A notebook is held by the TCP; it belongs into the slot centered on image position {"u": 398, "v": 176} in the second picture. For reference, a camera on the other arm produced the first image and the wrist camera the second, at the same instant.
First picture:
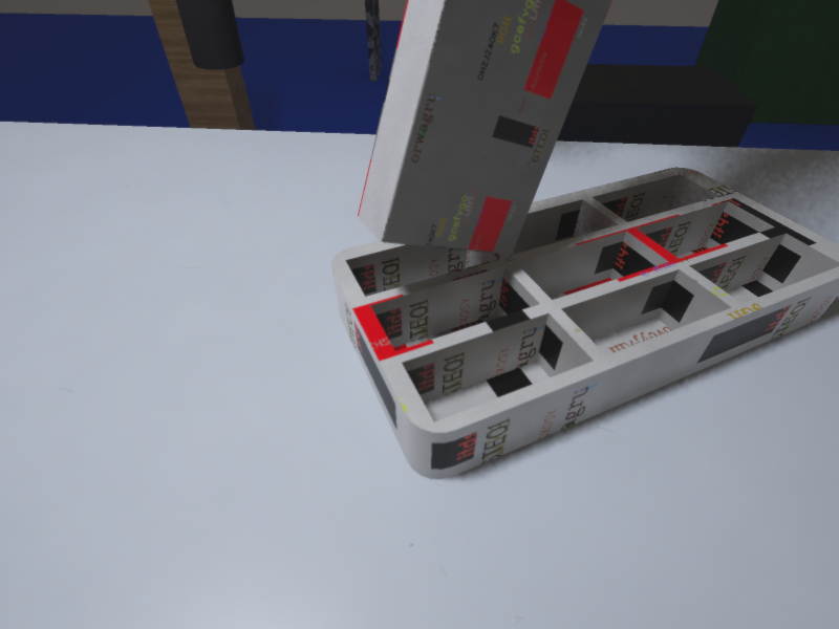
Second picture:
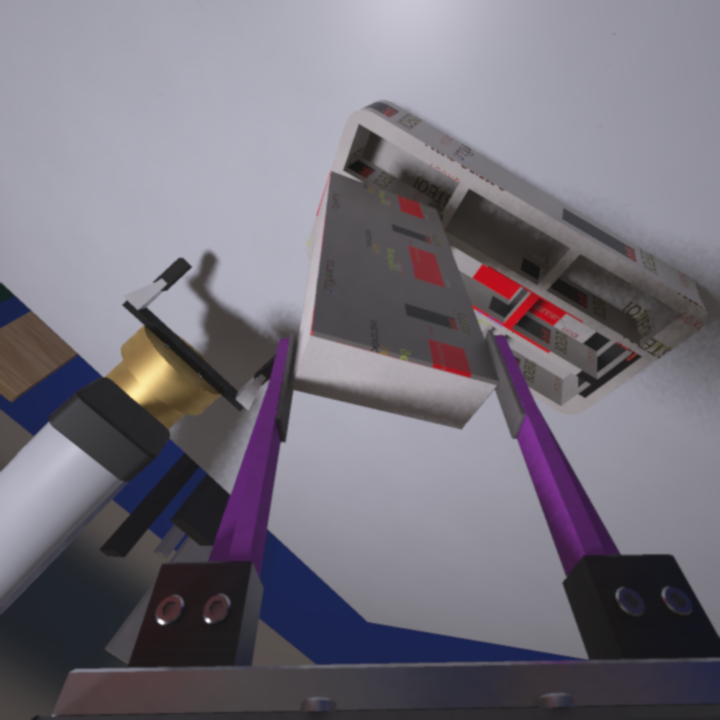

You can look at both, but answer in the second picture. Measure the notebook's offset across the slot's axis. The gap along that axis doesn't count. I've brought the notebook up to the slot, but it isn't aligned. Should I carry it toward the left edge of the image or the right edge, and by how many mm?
The right edge, 4.7 mm
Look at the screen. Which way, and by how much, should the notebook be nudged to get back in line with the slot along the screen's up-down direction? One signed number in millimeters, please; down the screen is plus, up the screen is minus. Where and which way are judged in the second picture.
-12.5 mm
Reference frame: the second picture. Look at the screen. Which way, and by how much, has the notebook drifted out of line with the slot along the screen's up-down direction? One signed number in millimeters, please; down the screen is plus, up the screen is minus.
+12.5 mm
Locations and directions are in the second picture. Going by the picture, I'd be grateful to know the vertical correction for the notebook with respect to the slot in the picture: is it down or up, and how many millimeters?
Up, 12.5 mm
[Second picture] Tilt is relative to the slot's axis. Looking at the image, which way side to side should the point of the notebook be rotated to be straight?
Right
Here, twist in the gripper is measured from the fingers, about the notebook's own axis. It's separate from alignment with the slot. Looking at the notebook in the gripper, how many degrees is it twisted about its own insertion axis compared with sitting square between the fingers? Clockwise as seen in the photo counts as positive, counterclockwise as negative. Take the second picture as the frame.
20.5°
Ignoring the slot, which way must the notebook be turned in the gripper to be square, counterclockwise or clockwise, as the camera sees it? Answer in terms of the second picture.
It must be turned counterclockwise in the gripper.
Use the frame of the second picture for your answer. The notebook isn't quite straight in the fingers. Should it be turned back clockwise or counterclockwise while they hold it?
It should be turned back counterclockwise, 20.5 degrees.
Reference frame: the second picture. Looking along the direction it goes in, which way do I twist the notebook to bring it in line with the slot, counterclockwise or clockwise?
Twist it 2.1° clockwise.
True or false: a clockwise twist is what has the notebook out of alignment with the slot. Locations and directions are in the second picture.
False
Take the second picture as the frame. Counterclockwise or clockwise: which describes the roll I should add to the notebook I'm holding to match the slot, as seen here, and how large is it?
Clockwise, 2.1°.
